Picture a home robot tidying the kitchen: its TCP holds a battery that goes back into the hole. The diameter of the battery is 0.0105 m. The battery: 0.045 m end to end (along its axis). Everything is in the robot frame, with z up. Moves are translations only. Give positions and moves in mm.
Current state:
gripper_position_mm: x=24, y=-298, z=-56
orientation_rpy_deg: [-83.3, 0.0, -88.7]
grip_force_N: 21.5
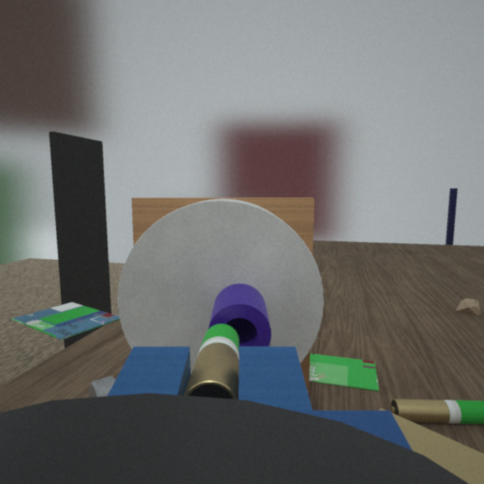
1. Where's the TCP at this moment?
x=24, y=-298, z=-56
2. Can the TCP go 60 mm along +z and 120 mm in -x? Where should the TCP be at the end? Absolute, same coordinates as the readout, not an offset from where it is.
x=-96, y=-298, z=4
